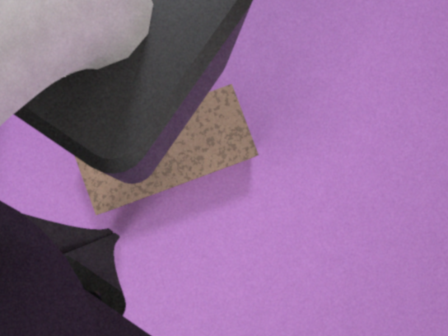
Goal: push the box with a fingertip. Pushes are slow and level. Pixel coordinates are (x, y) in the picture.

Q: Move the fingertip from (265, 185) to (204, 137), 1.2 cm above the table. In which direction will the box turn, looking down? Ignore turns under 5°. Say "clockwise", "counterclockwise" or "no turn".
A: counterclockwise
